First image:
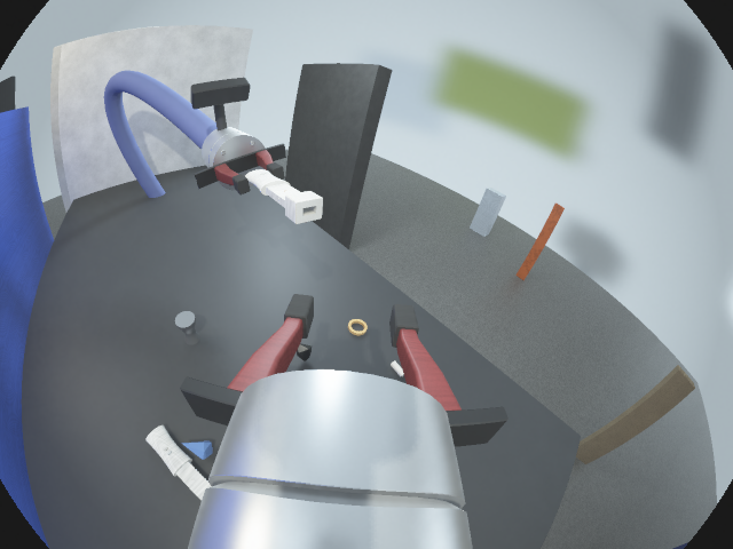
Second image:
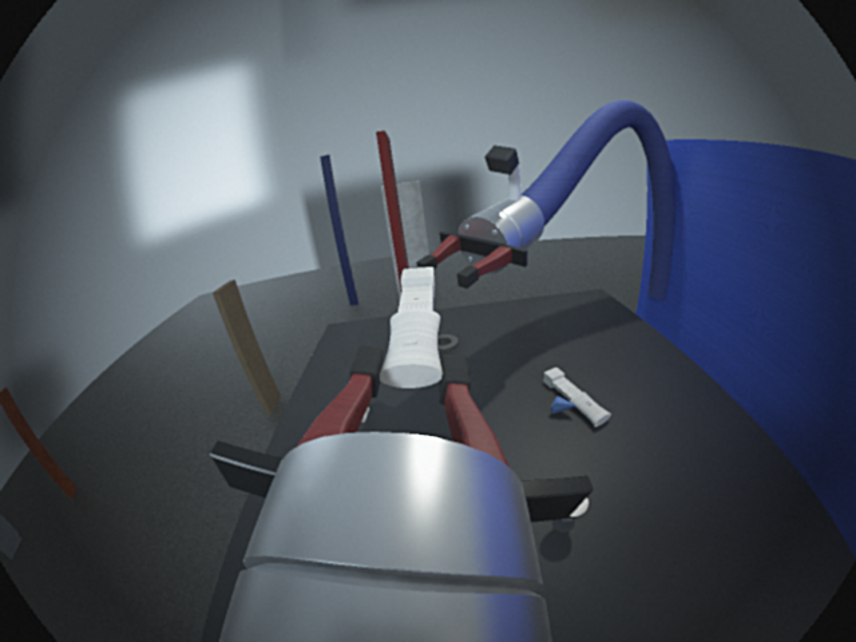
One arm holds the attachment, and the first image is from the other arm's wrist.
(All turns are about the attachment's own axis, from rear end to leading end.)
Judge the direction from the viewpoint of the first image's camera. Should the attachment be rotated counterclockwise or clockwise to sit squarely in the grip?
counterclockwise
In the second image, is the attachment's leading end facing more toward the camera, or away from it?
away
